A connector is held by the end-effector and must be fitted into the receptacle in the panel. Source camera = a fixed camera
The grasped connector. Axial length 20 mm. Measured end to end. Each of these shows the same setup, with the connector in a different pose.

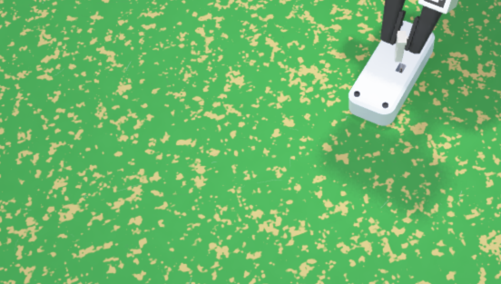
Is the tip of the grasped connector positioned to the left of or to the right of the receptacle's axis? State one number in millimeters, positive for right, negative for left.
-2.3
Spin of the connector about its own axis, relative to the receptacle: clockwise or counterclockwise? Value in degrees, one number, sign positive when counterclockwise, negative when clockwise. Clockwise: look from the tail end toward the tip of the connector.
28
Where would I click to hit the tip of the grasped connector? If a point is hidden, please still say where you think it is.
(398, 57)

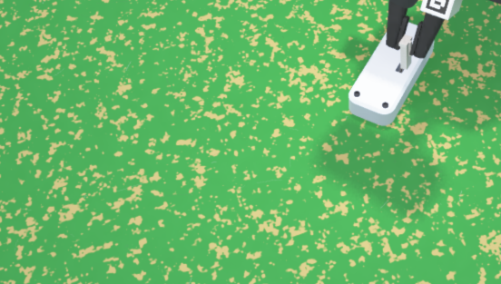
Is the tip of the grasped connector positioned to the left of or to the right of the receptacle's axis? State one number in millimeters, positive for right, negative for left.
3.0
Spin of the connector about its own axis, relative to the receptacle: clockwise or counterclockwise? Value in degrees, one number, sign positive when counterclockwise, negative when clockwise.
0
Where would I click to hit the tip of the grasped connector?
(406, 65)

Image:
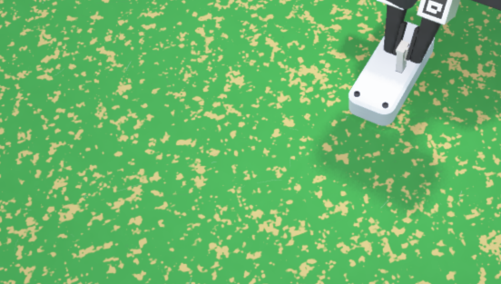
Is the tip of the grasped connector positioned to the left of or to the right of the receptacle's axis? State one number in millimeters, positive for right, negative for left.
0.0
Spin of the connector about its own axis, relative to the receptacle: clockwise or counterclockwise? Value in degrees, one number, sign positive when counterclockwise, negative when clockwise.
0
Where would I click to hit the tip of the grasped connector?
(400, 68)

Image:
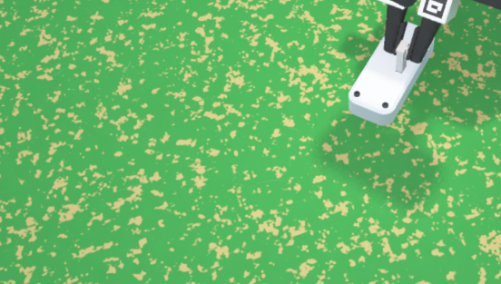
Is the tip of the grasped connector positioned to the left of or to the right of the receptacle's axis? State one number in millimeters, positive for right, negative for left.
0.0
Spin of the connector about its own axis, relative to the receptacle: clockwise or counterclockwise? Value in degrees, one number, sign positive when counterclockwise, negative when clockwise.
0
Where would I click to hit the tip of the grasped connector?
(400, 67)

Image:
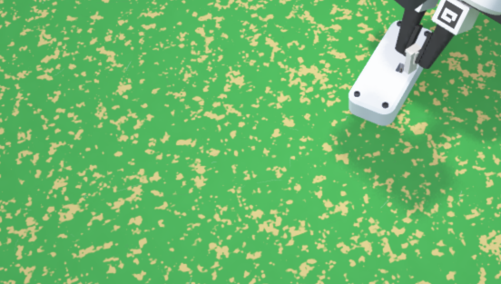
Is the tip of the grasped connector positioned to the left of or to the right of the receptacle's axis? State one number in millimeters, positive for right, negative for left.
5.6
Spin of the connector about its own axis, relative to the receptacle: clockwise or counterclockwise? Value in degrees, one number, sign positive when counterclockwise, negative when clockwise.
-24
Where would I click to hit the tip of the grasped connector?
(409, 70)

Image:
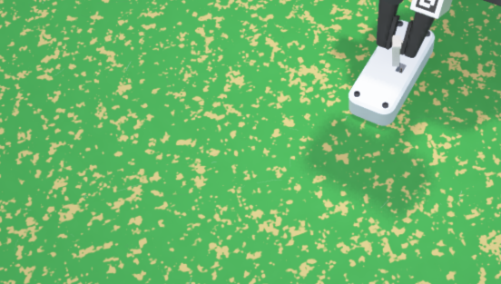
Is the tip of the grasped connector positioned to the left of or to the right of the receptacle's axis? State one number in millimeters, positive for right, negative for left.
-3.5
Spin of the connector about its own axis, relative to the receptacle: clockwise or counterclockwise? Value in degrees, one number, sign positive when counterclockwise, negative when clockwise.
26
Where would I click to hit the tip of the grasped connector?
(395, 62)

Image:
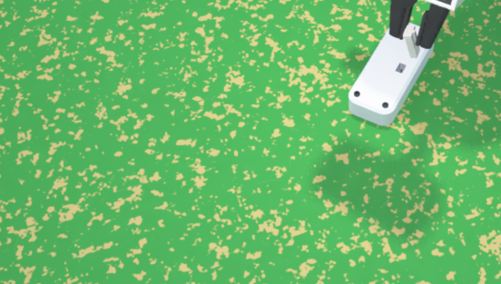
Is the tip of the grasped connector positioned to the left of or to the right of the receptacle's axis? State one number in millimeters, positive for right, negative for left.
7.9
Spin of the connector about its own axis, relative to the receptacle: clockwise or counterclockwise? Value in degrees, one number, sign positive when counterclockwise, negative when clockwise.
8
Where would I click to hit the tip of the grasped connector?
(415, 54)

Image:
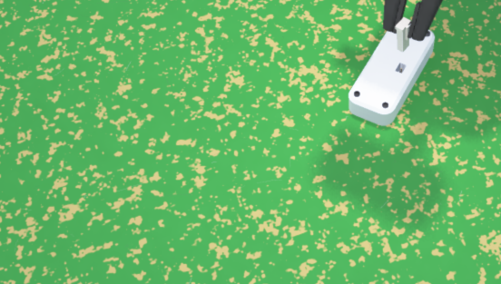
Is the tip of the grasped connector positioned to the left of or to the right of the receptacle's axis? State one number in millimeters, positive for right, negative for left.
0.3
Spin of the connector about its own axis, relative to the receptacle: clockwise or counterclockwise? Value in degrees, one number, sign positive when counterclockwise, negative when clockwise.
-11
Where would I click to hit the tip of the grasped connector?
(403, 47)
